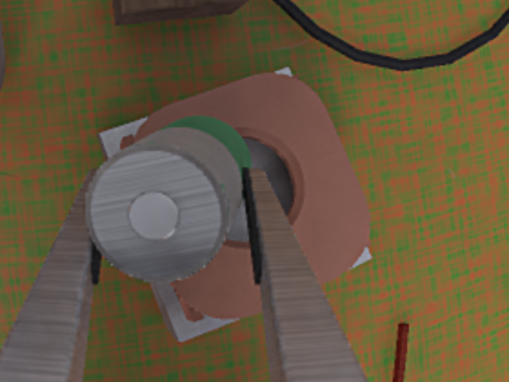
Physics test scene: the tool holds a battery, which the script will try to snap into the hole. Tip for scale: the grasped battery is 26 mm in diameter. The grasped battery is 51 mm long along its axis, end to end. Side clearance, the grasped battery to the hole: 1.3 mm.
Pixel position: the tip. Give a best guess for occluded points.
(199, 167)
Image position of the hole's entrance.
(244, 187)
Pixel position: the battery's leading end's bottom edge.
(202, 217)
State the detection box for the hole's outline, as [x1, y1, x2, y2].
[190, 134, 297, 241]
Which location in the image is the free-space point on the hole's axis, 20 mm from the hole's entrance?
(263, 176)
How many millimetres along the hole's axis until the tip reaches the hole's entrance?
Can't tell exactly when looking along the axis: roughly 5 to 24 mm. A look from the side would settle it.
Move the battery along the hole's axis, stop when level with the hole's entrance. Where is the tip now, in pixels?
(193, 173)
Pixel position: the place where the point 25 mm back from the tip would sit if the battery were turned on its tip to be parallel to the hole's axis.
(217, 149)
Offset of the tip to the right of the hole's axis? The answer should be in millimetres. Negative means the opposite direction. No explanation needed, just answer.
-13.6
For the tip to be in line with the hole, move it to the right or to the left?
right
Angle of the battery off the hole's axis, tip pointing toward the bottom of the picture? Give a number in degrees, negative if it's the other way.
-18.4
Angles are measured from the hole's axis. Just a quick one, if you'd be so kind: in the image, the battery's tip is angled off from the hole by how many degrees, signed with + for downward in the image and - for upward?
-18.4°
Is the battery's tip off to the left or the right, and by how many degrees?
The right, 17.4°
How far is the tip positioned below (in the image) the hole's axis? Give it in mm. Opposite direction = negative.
-3.7
